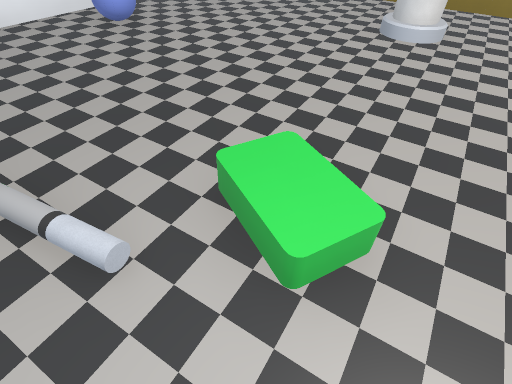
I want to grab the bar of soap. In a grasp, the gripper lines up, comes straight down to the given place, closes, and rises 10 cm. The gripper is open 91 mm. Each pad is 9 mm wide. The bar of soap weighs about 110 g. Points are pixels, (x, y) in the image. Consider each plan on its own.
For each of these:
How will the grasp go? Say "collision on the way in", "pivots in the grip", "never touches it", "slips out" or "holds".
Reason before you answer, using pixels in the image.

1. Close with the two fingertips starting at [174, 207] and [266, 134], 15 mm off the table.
Way in: clear.
The fingers overlap it by 11 mm from their tips.
They meet a corner or a slope.
That's too steep for friction to hold.
Answer: slips out

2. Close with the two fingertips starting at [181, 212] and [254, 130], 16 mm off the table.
Way in: clear.
The fingers overlap it by 10 mm from their tips.
They meet a corner or a slope.
That's too steep for friction to hold.
Answer: slips out
